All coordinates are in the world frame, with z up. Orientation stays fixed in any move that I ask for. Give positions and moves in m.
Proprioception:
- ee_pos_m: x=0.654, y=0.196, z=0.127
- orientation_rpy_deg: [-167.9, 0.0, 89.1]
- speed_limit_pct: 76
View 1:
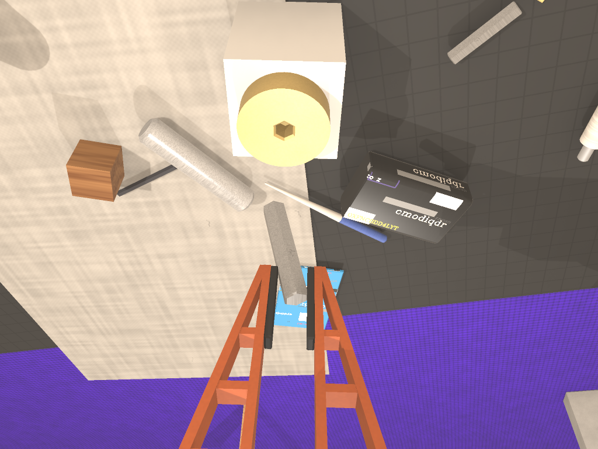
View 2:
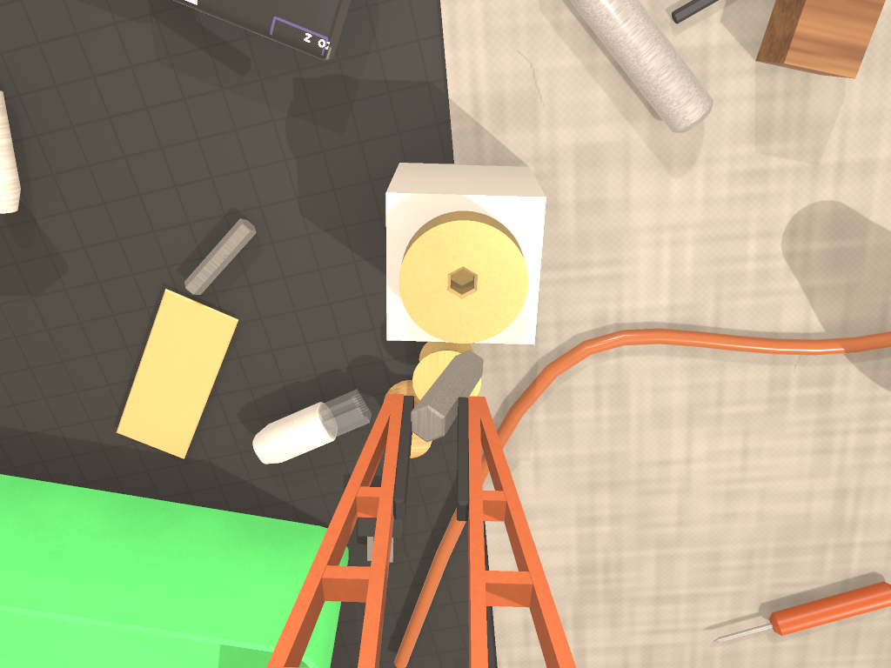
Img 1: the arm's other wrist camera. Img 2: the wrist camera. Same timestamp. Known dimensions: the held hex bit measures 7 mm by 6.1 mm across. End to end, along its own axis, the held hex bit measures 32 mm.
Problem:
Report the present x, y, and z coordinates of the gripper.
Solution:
x=0.654, y=0.196, z=0.127

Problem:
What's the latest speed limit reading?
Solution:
76%
